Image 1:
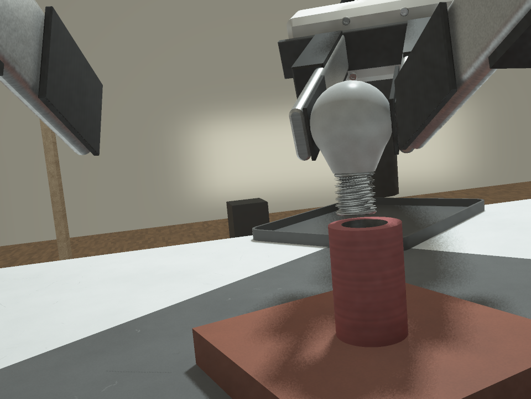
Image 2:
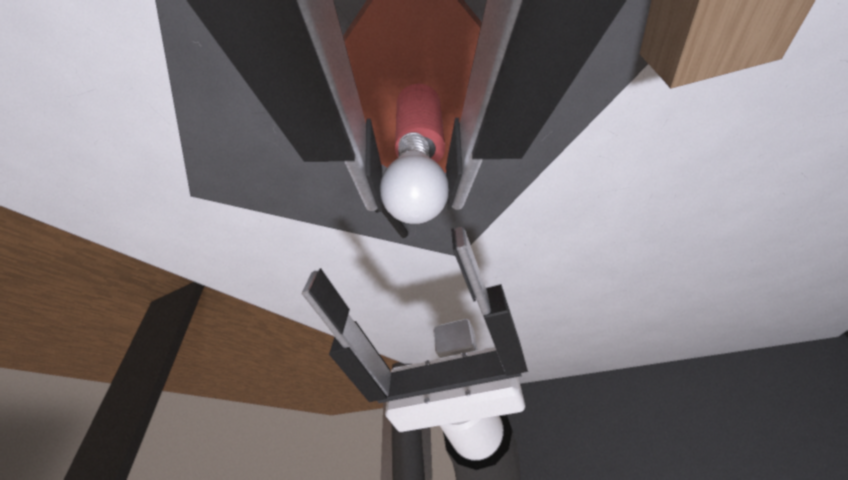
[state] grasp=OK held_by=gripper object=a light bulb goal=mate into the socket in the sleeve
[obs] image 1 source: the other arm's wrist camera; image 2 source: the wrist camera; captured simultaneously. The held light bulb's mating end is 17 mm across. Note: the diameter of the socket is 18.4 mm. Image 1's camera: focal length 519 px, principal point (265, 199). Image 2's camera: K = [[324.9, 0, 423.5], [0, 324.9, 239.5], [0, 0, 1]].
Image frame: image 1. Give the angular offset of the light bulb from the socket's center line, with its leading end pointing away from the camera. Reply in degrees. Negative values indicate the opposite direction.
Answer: -4

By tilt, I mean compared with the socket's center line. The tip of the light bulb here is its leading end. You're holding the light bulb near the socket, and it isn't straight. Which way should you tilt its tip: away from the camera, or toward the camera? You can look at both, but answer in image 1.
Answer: away

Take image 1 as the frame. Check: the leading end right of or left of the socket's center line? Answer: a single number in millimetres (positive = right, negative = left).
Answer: -3.0

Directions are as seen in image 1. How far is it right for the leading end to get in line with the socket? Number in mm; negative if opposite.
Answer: 3.0

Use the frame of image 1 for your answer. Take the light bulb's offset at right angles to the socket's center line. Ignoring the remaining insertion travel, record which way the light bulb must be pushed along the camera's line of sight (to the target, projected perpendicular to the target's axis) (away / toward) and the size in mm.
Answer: Toward, 6.3 mm

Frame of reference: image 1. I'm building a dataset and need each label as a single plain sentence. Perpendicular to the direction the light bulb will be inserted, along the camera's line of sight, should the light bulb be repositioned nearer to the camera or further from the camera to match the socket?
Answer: It should be repositioned nearer to the camera.

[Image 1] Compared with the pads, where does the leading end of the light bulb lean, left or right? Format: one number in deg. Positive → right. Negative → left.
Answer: 0

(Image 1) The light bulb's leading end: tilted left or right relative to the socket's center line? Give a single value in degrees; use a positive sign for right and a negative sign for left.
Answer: -1

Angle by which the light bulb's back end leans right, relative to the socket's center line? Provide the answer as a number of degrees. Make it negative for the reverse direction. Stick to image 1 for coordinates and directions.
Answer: 1
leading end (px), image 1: (356, 213)
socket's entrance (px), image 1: (364, 223)
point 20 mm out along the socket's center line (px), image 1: (361, 173)
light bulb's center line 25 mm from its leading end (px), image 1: (352, 152)
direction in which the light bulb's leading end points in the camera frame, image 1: [0.07, 1.00, 0.06]
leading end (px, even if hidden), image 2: (413, 144)
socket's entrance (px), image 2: (420, 149)
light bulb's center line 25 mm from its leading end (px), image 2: (414, 173)
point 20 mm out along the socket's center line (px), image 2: (421, 173)
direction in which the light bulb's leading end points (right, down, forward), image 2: [-0.04, -0.77, 0.63]
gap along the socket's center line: 3.0 mm
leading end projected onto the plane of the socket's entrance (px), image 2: (413, 141)
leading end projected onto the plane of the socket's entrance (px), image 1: (356, 220)
